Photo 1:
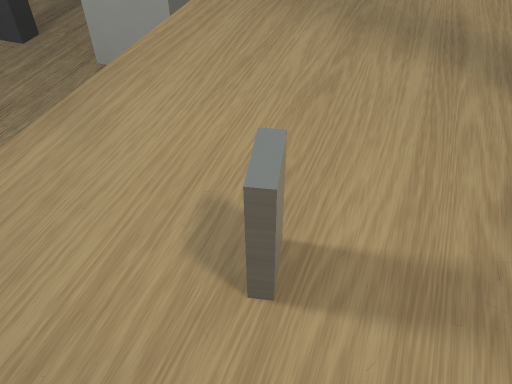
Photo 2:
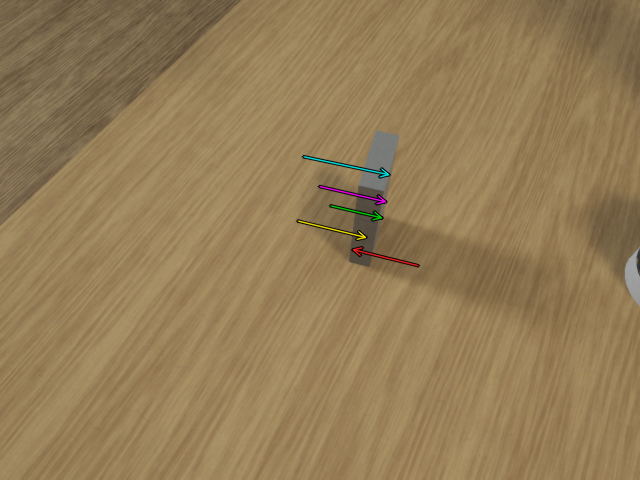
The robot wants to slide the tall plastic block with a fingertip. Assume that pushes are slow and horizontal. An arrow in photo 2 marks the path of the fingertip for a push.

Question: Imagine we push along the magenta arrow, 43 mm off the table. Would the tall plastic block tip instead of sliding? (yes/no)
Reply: yes
